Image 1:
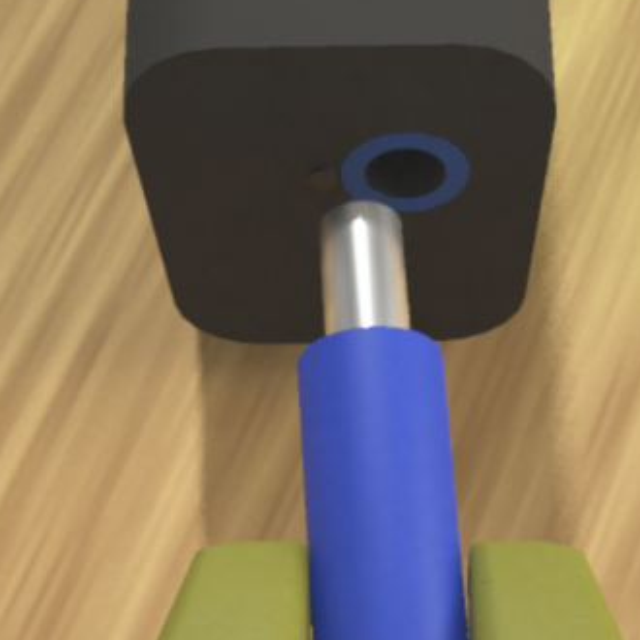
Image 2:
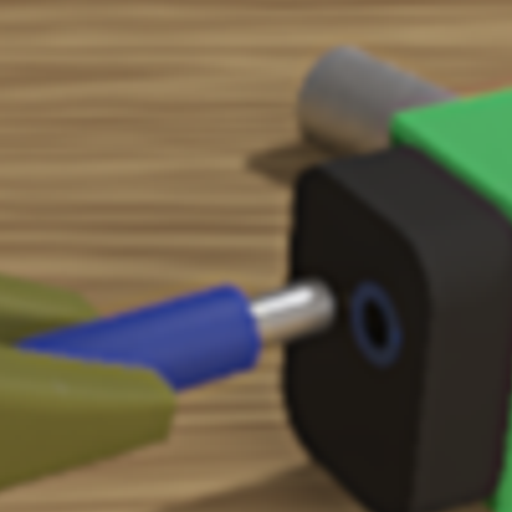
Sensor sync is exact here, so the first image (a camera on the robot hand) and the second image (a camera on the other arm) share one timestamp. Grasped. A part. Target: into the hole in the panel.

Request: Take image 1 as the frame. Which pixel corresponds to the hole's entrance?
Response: (405, 173)
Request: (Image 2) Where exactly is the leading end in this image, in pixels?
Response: (323, 302)
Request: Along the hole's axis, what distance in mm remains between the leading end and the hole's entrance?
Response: 4.7 mm
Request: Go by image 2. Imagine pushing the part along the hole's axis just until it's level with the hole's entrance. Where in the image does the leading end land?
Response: (360, 293)
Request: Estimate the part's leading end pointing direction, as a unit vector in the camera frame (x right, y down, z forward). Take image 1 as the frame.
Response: [-0.07, -0.95, 0.29]
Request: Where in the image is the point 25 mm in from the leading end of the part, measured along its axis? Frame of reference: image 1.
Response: (385, 567)
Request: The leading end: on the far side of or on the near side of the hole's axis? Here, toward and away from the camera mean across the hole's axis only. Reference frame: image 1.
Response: near side
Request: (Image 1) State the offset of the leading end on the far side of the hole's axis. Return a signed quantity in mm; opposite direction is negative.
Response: -2.1
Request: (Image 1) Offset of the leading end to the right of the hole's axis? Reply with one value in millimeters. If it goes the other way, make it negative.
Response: -3.2
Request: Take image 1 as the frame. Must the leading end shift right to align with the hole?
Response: yes
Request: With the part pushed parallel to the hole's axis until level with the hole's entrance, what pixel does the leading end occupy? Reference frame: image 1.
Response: (358, 155)
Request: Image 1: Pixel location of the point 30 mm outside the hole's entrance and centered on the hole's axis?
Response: (416, 583)
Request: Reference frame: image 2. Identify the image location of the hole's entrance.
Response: (375, 324)
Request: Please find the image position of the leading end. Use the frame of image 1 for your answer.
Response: (358, 215)
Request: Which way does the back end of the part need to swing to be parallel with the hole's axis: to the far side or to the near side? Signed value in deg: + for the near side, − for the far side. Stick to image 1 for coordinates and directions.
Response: -0.2
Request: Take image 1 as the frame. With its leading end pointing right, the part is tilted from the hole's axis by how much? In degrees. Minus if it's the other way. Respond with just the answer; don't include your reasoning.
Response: -2.9
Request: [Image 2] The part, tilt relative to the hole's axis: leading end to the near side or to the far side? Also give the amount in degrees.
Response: far side, 2.5°
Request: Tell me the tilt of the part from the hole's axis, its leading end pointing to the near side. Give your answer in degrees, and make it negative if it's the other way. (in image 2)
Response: -2.5
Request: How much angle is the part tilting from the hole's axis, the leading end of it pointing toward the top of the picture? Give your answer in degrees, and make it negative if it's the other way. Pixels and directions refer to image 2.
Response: +1.5
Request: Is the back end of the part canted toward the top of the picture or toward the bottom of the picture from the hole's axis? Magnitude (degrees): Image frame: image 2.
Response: down, 1.5°
